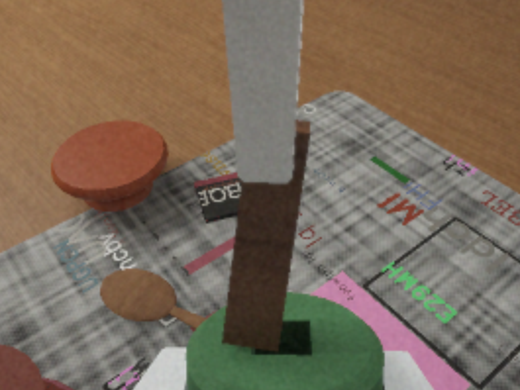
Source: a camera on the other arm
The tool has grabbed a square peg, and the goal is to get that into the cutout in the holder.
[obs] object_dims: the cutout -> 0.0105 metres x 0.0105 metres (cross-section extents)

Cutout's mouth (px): x=281, y=336
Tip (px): x=252, y=331
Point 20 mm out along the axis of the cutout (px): x=282, y=233
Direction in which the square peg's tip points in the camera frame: [-0.13, 0.96, 0.23]
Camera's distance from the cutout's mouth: 10.7 cm
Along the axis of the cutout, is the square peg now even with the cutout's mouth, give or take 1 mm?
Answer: Yes
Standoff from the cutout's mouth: 0.9 mm
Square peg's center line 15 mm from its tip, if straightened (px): x=252, y=255
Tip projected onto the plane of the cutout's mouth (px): x=252, y=336
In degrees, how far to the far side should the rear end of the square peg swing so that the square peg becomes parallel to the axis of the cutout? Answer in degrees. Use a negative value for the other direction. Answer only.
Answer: -2
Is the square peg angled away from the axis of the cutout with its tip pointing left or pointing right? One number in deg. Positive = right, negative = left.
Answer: -7
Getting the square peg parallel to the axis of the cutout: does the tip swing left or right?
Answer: Right
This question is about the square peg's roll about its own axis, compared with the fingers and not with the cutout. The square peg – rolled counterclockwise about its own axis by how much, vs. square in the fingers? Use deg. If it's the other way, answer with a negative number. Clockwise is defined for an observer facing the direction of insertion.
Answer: 0
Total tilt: 7°
